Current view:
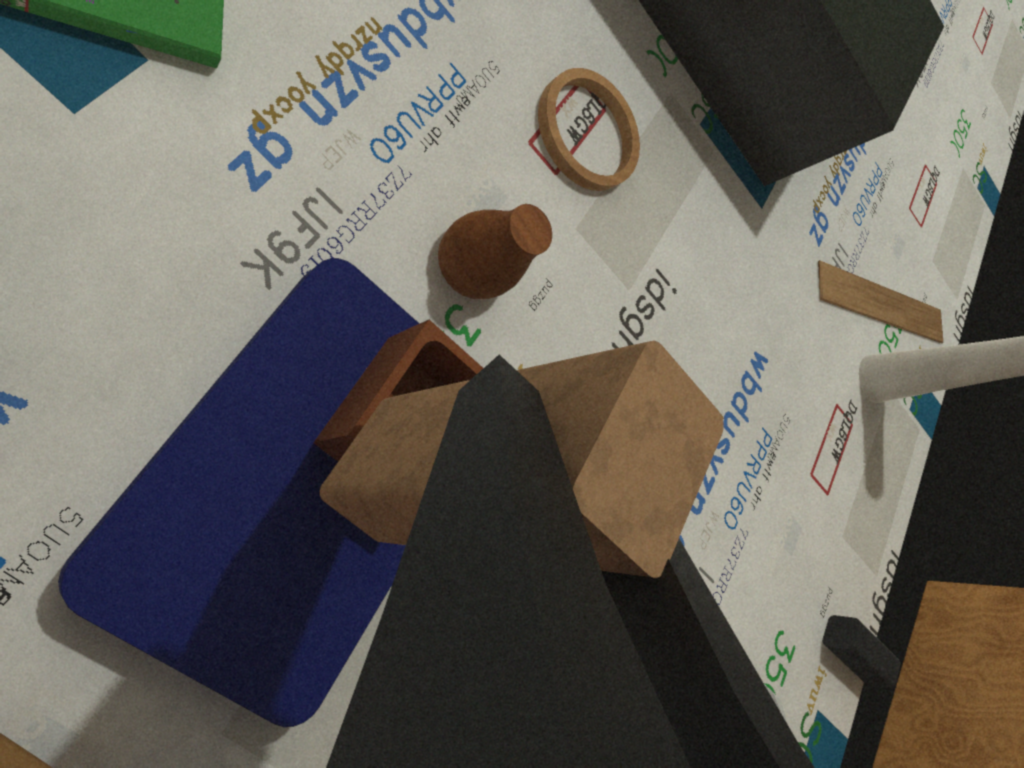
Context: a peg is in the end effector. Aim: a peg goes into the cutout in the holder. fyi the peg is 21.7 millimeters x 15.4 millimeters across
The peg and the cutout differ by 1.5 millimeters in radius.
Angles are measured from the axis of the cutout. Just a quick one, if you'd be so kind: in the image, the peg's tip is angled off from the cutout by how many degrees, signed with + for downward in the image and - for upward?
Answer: -2°

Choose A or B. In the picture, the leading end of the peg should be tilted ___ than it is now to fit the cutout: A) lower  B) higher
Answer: A

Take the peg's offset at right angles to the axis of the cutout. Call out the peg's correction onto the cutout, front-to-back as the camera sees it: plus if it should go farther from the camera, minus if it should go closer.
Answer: +16 mm

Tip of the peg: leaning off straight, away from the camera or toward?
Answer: Toward

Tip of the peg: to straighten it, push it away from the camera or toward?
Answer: Away

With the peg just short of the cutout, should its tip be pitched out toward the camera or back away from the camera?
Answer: Back away from the camera

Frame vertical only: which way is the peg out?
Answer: Toward the bottom

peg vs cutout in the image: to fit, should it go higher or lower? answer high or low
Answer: high

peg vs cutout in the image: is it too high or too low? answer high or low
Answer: low
